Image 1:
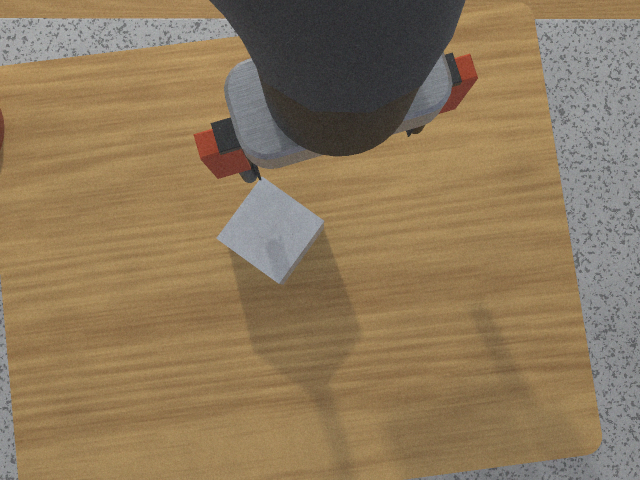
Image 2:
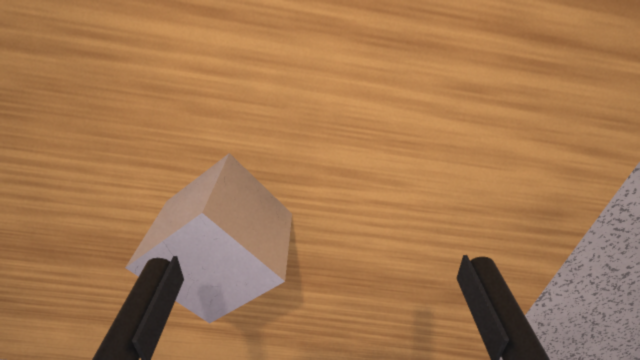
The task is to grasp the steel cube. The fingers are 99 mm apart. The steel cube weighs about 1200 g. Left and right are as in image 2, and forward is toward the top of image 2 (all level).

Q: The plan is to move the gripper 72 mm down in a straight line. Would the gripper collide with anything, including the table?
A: Yes
